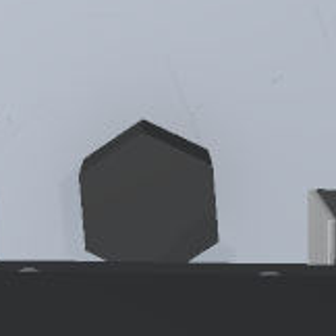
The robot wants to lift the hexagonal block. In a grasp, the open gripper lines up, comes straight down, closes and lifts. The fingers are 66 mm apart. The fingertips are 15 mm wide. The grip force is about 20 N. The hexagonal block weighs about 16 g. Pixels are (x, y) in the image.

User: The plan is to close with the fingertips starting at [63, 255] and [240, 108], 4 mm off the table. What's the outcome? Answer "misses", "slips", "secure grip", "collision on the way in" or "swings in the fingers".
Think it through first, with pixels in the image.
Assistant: Way in: clear.
The fingers overlap it by 12 mm from their tips.
Width at the pads: 40 mm
Once gripped, the pads press on it head-on.
Weight: about 16 g
Center of mass: [148, 198], 2 mm horizontally from the middle of where it's gripped
The pads can hold that.
Answer: secure grip
